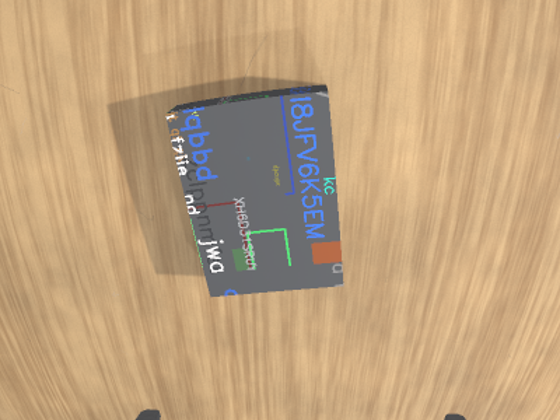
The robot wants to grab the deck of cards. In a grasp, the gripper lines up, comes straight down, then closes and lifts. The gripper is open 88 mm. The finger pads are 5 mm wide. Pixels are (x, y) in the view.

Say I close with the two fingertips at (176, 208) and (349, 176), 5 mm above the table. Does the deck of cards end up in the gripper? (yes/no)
yes
